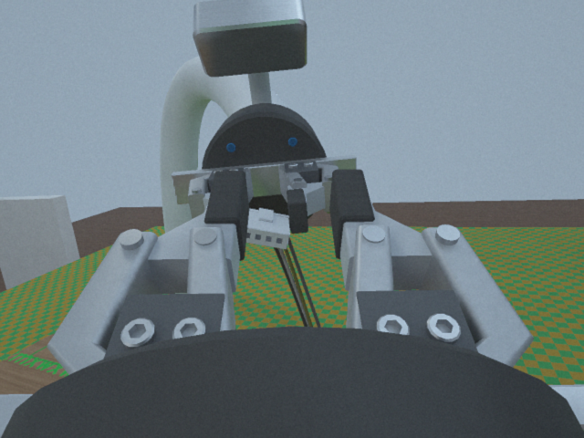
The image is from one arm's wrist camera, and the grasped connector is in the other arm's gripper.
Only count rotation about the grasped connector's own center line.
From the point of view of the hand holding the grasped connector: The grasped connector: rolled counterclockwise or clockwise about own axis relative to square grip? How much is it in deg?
17° counterclockwise
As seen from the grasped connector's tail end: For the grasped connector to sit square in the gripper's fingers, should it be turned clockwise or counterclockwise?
Clockwise
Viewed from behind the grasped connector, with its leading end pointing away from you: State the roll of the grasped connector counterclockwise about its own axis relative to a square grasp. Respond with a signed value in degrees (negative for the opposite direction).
+17
